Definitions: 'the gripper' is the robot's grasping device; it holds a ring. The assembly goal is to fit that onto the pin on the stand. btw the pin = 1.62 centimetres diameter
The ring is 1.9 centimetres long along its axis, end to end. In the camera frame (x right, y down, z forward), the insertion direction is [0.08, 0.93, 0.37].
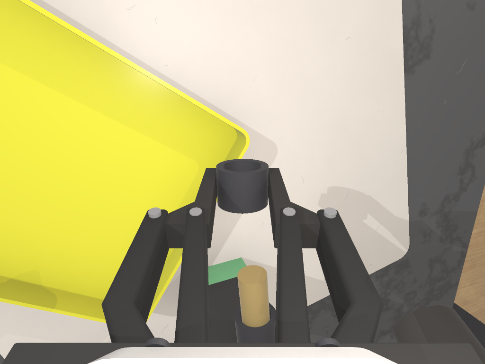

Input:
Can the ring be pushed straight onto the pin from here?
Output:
No. Tilt the ring's back end 4° to the left and 2° nearer to the camera, pivoting on its leading end. Move the ring 2 mm to the right and 3 mm further from the camera. Then slide it straight on.
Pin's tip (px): [252, 274]
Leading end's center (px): [242, 203]
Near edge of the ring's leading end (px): [243, 213]
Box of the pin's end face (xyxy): [237, 265, 267, 284]
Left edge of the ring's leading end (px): [217, 203]
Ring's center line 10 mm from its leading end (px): [242, 183]
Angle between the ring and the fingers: 103°
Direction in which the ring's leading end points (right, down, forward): [0.01, 0.94, 0.33]
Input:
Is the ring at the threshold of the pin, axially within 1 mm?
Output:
No
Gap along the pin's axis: 44 mm
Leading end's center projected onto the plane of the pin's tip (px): [249, 278]
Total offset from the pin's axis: 3 mm
